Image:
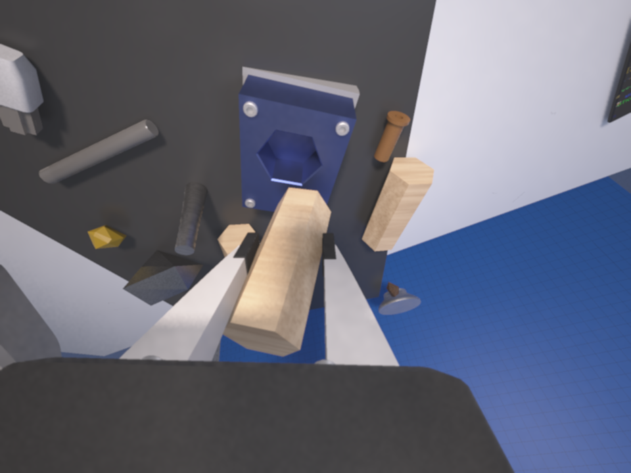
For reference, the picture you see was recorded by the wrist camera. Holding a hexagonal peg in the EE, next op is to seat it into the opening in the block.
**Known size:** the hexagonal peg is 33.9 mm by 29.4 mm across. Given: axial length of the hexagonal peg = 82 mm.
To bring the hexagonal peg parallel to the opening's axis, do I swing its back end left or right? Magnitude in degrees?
right, 10 deg

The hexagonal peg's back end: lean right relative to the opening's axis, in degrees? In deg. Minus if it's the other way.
-10

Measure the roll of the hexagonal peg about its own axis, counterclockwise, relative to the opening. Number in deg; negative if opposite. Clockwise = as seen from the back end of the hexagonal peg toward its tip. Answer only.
12

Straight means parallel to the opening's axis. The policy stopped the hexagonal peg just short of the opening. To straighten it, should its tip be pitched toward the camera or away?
Its tip should be pitched toward the camera.

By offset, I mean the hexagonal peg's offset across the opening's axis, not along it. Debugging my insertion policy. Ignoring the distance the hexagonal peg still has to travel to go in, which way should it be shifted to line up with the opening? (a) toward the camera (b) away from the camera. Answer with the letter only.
a

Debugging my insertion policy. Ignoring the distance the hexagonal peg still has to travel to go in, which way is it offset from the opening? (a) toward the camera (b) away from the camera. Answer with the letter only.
b

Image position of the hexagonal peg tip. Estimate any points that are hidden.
x=303, y=208

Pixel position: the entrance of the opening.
x=290, y=160

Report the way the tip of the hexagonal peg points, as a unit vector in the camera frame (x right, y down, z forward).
[0.20, -0.73, 0.65]

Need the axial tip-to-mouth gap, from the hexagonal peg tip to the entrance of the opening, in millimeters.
10.6 mm

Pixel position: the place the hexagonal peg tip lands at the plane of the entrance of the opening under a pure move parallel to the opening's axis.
x=304, y=196
